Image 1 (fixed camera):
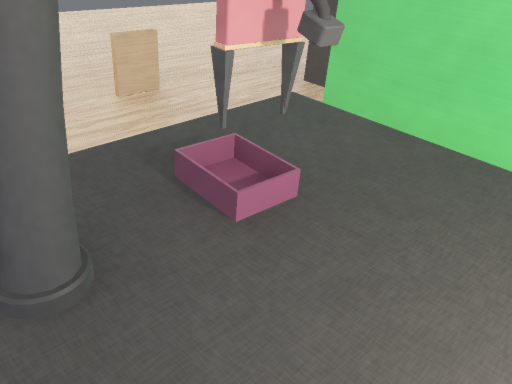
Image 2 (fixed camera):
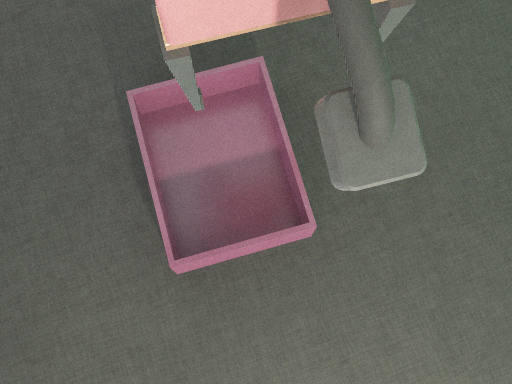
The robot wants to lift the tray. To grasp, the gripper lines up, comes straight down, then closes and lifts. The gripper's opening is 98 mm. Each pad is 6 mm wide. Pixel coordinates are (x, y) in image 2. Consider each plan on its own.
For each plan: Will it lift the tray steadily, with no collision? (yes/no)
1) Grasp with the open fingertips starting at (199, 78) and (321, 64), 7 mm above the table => no
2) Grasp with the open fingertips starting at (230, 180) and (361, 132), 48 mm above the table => no
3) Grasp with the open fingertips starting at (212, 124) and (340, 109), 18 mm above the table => yes
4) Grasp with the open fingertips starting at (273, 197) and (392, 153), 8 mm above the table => yes
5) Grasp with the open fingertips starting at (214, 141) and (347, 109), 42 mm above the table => no
